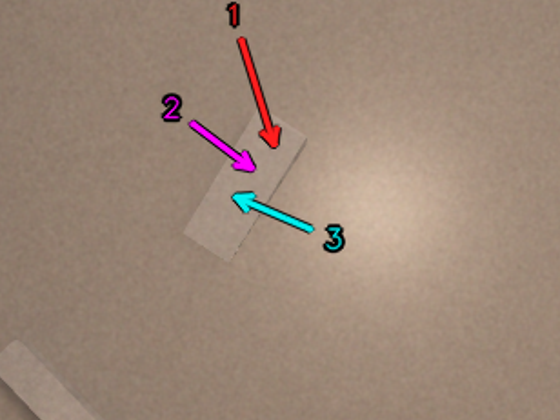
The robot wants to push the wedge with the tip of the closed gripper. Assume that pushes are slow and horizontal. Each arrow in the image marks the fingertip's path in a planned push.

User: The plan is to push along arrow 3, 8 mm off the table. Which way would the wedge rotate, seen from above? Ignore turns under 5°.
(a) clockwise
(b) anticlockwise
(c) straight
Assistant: a
